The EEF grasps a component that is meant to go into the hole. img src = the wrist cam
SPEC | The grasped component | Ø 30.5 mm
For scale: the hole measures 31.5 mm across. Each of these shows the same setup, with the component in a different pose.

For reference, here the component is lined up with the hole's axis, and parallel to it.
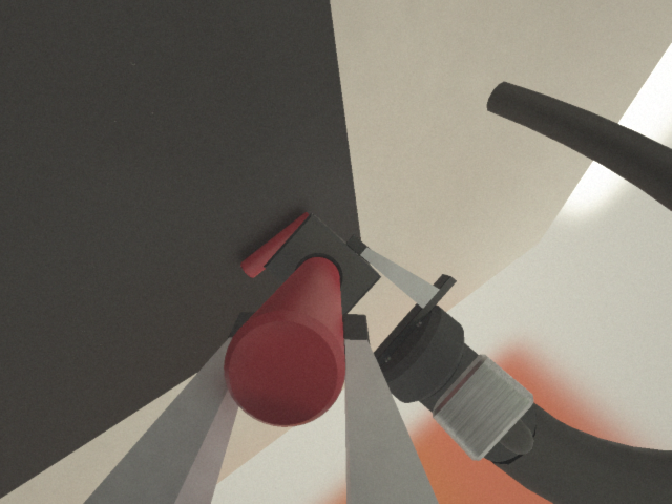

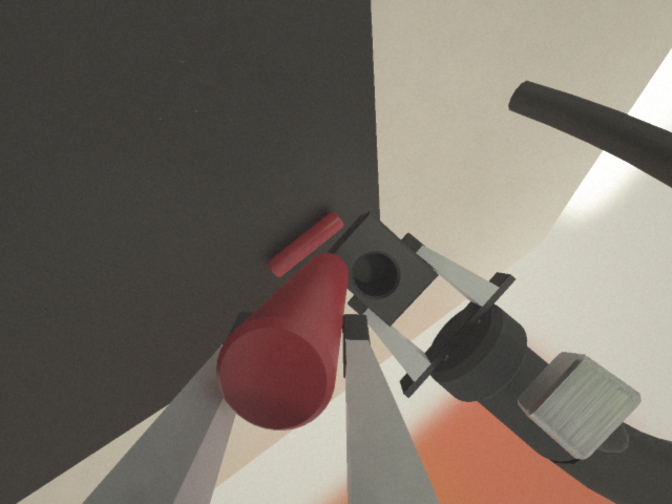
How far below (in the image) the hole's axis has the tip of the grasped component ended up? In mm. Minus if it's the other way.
-1
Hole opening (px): (375, 275)
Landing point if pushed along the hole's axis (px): (327, 273)

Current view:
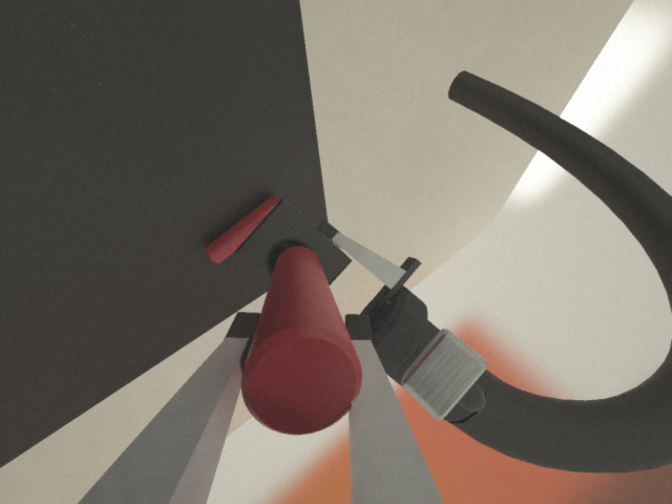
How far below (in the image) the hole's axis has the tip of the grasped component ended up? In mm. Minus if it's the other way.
2
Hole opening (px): (290, 262)
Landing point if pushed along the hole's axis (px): (298, 264)

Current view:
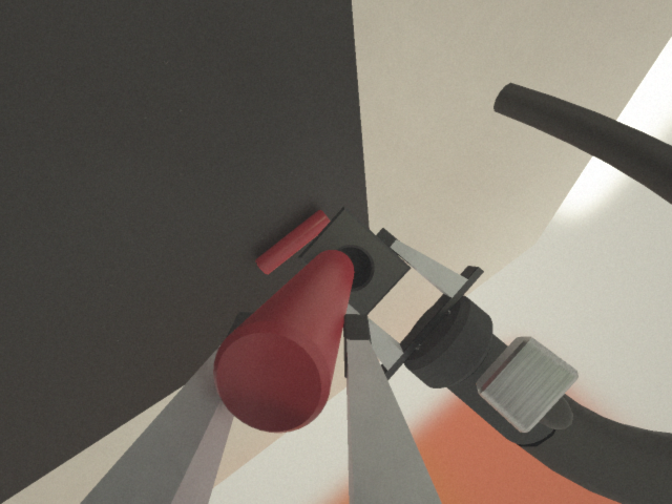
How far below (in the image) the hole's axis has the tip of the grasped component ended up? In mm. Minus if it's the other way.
0
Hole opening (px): (350, 268)
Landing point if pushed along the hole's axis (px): (332, 268)

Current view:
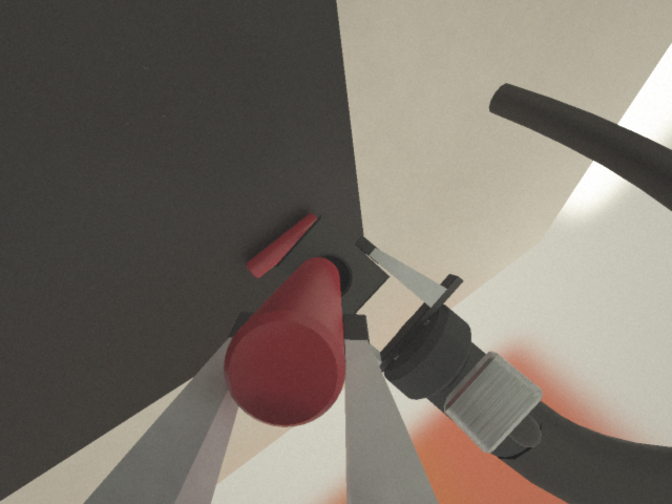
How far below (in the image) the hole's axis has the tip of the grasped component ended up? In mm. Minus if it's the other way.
-1
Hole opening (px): (328, 277)
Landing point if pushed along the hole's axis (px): (318, 276)

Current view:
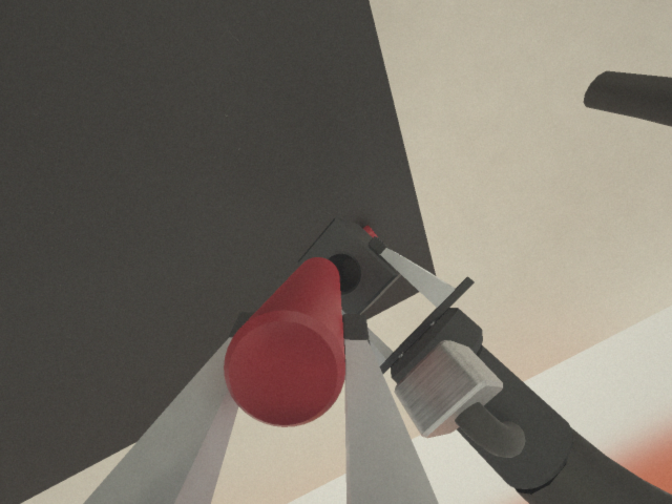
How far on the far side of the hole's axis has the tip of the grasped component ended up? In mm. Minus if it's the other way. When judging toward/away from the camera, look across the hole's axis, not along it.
5
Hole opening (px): (340, 273)
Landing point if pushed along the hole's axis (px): (333, 274)

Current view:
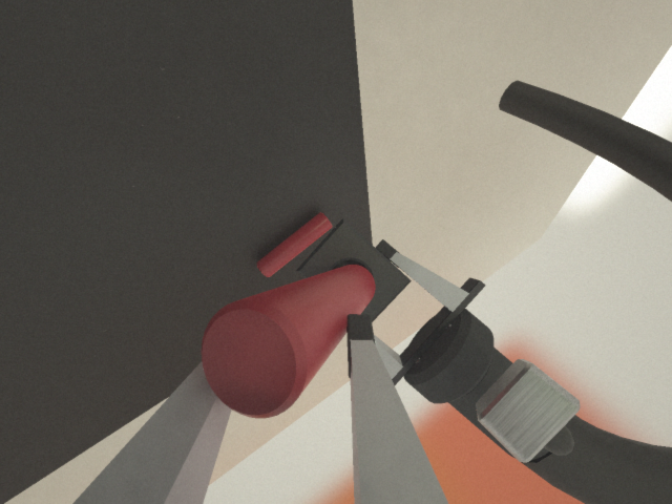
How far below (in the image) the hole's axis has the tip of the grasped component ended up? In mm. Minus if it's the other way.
1
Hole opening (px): (350, 281)
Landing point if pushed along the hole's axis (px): (352, 282)

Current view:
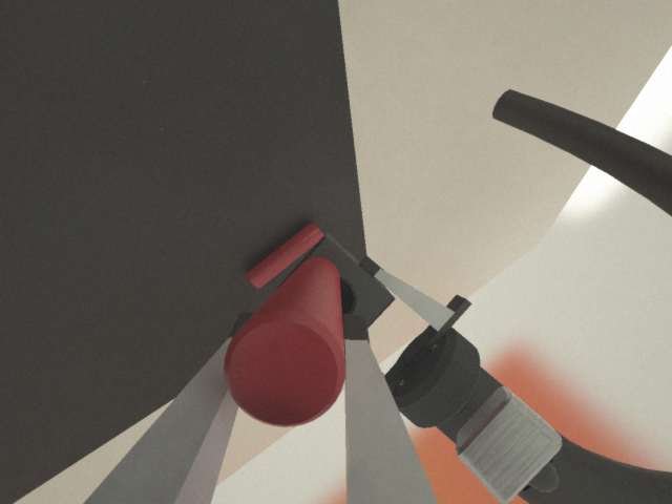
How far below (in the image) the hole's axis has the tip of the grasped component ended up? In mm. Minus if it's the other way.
-16
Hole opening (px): (332, 299)
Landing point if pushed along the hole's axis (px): (318, 278)
